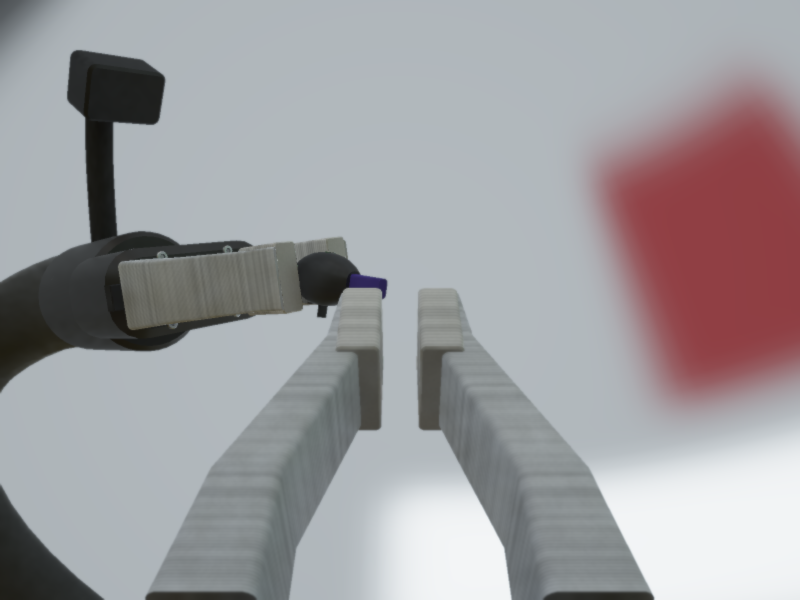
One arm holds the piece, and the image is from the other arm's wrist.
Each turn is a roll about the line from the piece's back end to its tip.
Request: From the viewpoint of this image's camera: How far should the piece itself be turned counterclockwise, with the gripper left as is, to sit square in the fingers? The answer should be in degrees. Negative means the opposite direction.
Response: 11.1
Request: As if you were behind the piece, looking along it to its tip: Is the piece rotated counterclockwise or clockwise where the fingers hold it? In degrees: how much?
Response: counterclockwise, 11.1°
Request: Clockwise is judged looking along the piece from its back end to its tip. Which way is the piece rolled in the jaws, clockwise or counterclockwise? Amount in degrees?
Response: counterclockwise, 11.1°
